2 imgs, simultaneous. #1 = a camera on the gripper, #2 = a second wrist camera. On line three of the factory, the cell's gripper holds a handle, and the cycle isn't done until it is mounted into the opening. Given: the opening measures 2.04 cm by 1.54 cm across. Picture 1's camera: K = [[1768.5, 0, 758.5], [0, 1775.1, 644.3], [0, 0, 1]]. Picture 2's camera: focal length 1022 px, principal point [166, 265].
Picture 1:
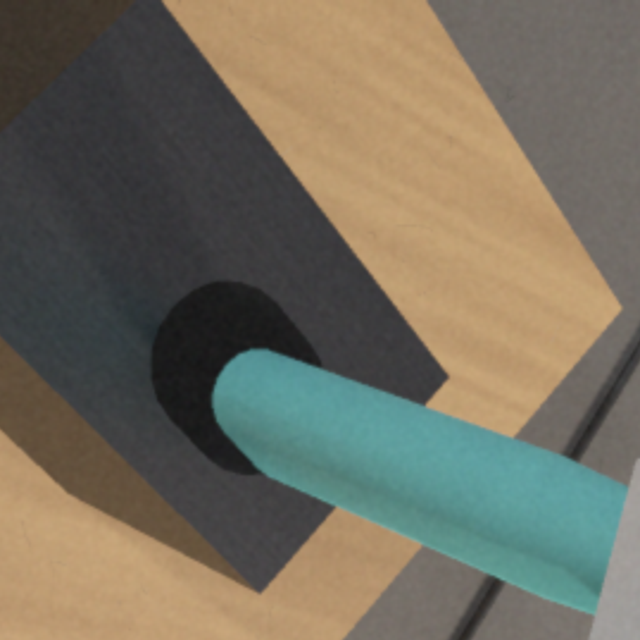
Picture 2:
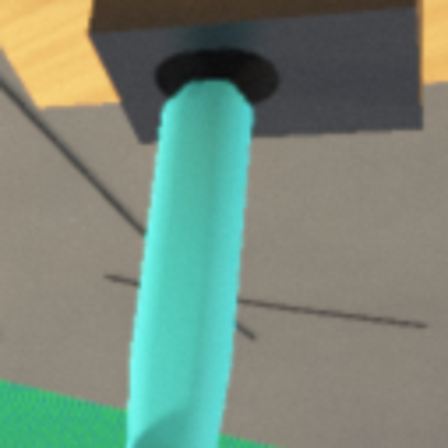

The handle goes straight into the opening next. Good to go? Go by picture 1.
Yes. It's lined up and straight, so push it straight in.
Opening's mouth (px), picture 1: [241, 380]
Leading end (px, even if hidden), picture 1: [250, 406]
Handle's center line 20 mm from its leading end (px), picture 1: [370, 454]
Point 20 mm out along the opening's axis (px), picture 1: [359, 425]
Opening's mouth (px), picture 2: [216, 79]
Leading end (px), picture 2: [209, 92]
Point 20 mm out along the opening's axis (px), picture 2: [205, 186]
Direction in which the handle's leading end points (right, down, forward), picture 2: [0.11, -0.89, 0.44]
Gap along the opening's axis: 3.9 mm
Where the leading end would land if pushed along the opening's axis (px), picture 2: [212, 71]
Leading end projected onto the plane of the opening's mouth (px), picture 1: [228, 397]
